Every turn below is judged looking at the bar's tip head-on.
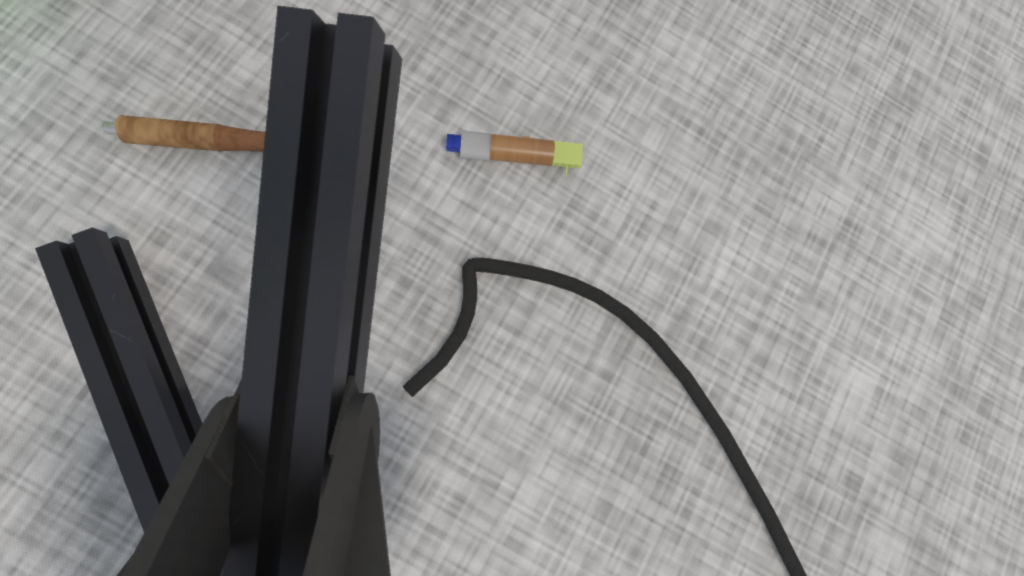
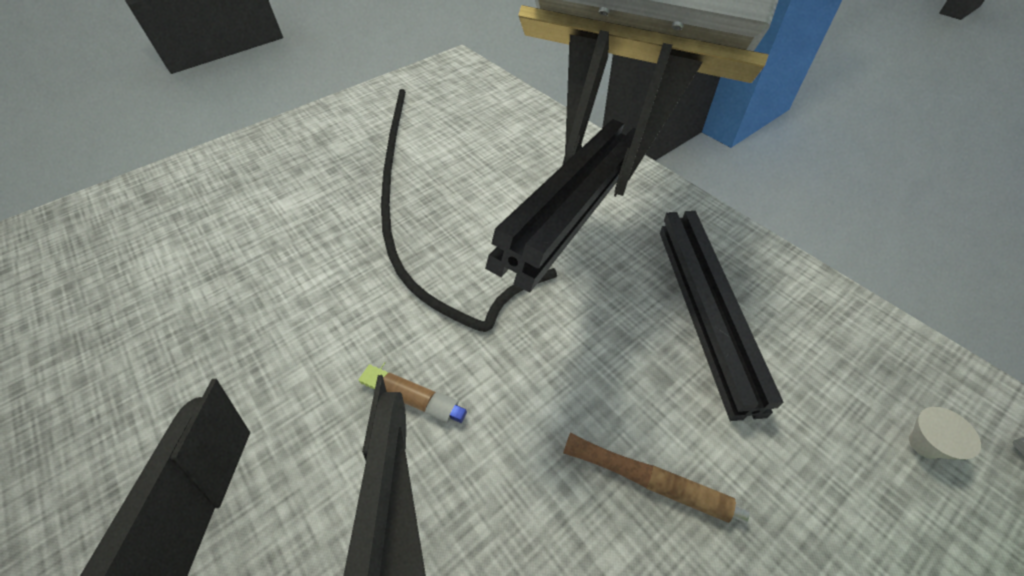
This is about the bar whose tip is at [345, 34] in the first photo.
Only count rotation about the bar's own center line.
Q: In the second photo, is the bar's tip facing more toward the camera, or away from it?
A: toward
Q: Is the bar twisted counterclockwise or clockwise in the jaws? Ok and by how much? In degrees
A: clockwise, 7°
